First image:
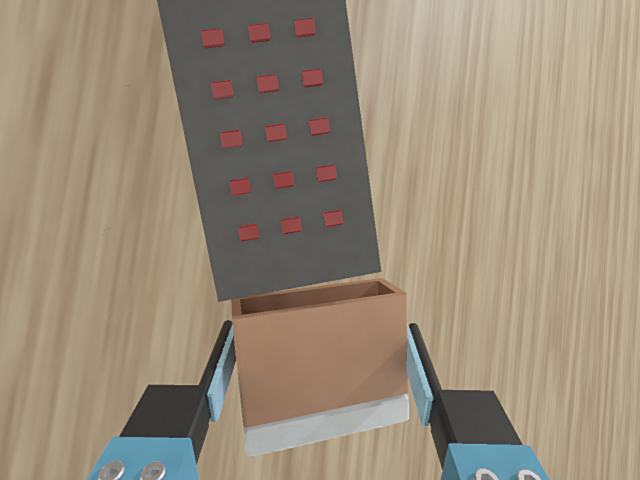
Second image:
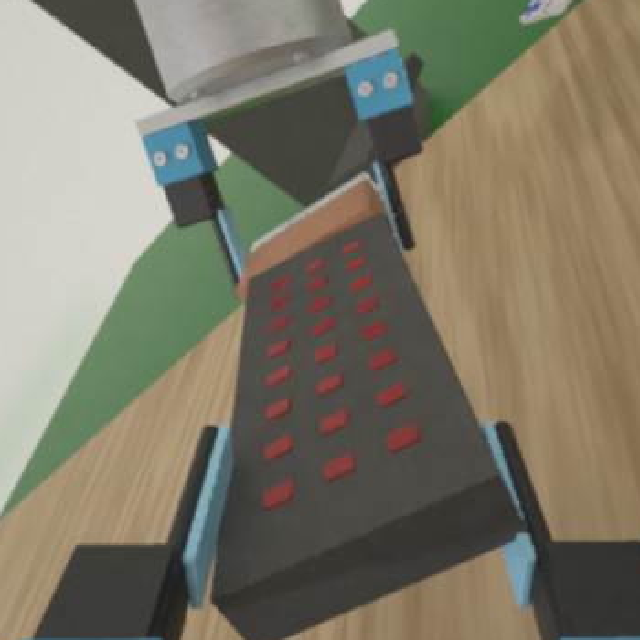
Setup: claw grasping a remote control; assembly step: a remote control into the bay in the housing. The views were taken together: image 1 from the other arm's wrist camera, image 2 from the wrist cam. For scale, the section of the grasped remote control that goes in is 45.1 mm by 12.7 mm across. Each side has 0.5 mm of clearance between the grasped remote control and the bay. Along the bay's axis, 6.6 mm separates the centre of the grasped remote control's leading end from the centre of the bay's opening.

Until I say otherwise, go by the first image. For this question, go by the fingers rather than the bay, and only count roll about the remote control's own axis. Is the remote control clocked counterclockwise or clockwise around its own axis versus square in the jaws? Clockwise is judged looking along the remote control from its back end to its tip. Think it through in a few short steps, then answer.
Across its tip, its midline runs from [221, 295] to [375, 267]
Square in the fingers, that would run from [232, 285] to [377, 276]
So it's rolled about 26° counterclockwise
Answer: Counterclockwise
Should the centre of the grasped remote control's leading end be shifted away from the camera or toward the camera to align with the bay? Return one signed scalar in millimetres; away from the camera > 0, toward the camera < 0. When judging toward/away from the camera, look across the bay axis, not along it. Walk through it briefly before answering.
The first image: tip at [299, 281], bay at [317, 296]
The second image: tip at [323, 262], bay at [316, 273]
Let g be the gap along the axis, d the offset away from the first image's camera, and s the offset to the right in the first image
s ≈ -4.8 mm
In the first image it looks 4.6 mm out along the axis: 0.95 g + 0.32 d + 0.01 s = 4.6
In the second image it looks -3.5 mm out along the axis: 0.41 g + 0.8 d + 0.45 s = -3.5
Solving: g = 6.6 mm, d = -5.1 mm
Answer: 5.1
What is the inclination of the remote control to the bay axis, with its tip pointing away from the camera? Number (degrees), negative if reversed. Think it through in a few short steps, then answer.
If it were straight, the remote control would be seen about 74° from end-on
It's seen about 75° from end-on
Its back end leans 75 - 74 = 1° away from the camera, so its tip points toward the camera
Answer: -1
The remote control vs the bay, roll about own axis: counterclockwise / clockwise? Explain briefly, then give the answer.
Across its tip, its midline runs from [221, 295] to [375, 267]
Matched to the bay, that would run from [220, 297] to [372, 265]
So it's rolled about 7° clockwise
Answer: Clockwise
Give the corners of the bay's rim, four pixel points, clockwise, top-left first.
[239, 299], [378, 280], [396, 292], [241, 314]
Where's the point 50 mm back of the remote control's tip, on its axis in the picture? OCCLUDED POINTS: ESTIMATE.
[270, 102]
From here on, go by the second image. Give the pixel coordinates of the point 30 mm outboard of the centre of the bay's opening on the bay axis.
[311, 317]
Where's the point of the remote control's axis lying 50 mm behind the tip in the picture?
[335, 343]
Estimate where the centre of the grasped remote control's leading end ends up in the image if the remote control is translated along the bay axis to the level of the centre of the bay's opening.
[324, 254]
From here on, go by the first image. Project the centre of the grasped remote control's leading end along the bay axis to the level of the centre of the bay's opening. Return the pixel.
[301, 302]
